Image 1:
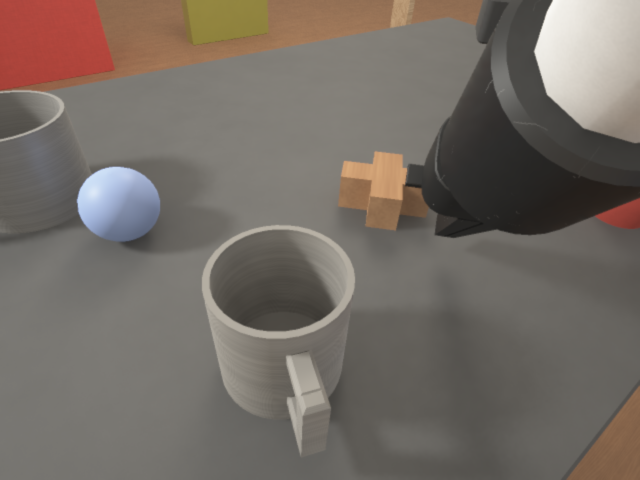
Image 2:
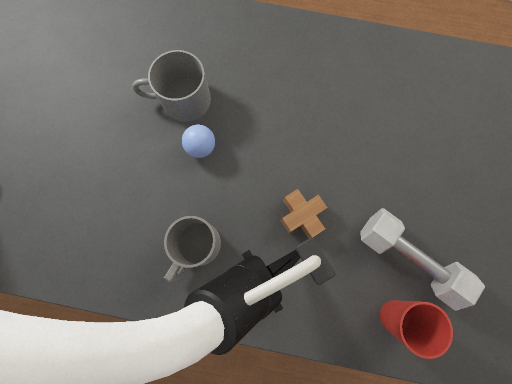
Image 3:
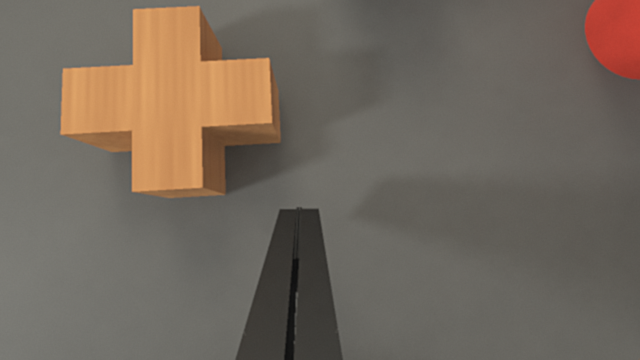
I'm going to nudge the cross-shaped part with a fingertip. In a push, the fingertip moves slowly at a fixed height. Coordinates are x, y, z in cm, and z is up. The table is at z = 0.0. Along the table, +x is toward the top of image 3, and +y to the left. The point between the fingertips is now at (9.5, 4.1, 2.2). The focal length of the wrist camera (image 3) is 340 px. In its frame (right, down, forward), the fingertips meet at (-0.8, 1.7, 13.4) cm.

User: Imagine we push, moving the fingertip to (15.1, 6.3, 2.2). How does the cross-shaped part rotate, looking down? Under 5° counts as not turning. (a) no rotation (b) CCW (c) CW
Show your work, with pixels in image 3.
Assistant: The push goes from (300, 223) to (247, 86).
In image 3, it goes mostly up.
The center of mass is at (183, 109). Projected to the push's height, it's at (177, 104).
The push's line passes right of the center of mass.
Pushing up, right of the center of mass, turns it counterclockwise.
Answer: b
